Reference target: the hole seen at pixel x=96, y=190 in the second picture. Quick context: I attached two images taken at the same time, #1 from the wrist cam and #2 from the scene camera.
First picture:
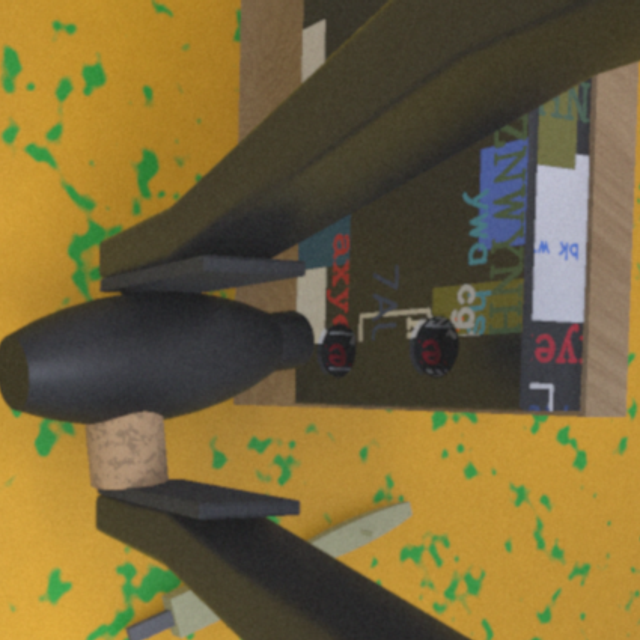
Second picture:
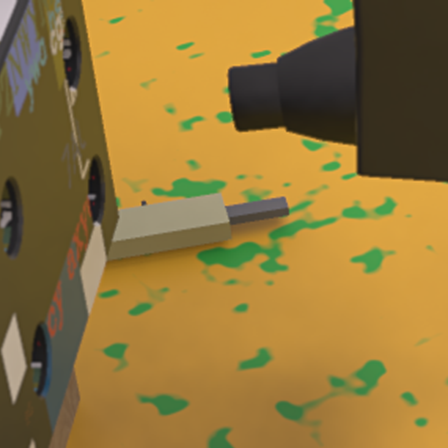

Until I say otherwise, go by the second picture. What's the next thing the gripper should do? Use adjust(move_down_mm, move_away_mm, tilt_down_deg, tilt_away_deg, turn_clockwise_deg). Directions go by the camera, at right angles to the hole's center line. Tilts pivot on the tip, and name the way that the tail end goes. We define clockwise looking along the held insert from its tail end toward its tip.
adjust(15.5, 11.5, 7, -4, 0)
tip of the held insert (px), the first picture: [295, 339]
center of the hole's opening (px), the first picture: [336, 350]
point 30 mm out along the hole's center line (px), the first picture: [217, 346]
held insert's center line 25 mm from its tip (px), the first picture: [185, 352]
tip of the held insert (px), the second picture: [232, 99]
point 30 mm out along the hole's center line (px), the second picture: [269, 192]
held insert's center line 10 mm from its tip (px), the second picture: [292, 93]
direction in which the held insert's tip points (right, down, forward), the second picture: [-0.99, 0.11, -0.03]
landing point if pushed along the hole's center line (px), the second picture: [78, 98]
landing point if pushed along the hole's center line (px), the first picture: [402, 343]
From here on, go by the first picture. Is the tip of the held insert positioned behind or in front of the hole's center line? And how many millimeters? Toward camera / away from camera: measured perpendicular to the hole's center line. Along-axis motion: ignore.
in front, 19.2 mm
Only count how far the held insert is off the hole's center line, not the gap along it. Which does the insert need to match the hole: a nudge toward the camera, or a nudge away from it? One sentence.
It needs a nudge away from the camera.
